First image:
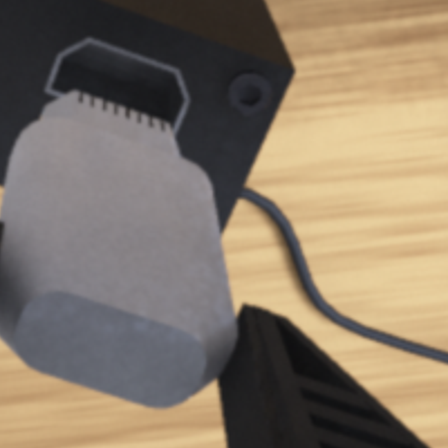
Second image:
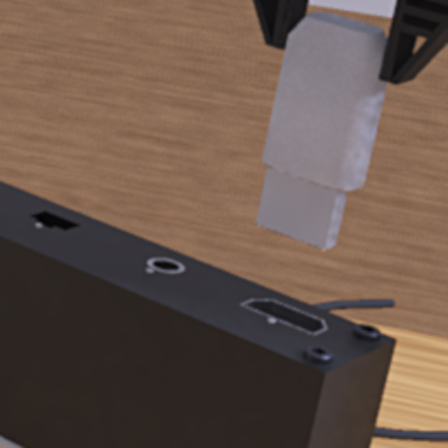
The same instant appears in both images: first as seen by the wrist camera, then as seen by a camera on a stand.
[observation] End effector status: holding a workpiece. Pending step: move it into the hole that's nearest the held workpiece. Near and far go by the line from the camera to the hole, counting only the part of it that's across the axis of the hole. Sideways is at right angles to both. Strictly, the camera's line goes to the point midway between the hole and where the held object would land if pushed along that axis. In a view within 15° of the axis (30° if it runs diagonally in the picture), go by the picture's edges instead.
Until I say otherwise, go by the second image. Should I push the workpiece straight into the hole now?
No. Shift the workpiece 0.0016 m to the right and 0.0007 m toward the viewer. Then push it straight in.
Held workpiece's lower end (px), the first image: [110, 133]
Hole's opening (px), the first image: [121, 84]
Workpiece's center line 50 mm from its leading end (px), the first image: [110, 325]
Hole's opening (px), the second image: [287, 314]
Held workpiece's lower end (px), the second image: [298, 233]
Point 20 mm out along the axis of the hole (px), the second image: [303, 242]
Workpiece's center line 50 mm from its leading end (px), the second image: [341, 41]
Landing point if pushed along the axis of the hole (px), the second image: [281, 312]
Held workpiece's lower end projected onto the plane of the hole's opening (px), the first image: [110, 81]
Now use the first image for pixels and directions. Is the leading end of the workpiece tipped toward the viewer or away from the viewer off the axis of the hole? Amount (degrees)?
0 deg
